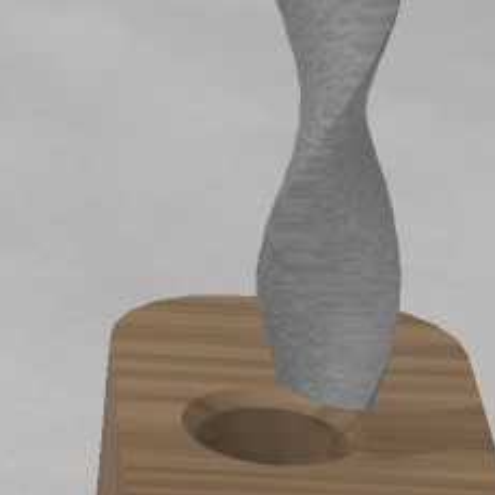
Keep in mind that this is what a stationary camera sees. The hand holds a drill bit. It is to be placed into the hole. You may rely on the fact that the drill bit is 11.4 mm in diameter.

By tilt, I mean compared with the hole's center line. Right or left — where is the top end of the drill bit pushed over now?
It is pushed over to the left.
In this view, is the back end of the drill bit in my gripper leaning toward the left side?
Yes
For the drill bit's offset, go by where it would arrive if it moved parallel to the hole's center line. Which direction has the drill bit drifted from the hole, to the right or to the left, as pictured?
It has drifted to the right.
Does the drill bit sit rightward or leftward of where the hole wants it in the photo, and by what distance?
Rightward, 3.7 mm
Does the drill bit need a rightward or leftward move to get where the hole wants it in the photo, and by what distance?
Leftward, 3.7 mm
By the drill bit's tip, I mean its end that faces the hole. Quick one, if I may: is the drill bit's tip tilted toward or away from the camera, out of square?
Toward
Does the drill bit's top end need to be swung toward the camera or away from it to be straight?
The top end needs to be swung toward the camera.
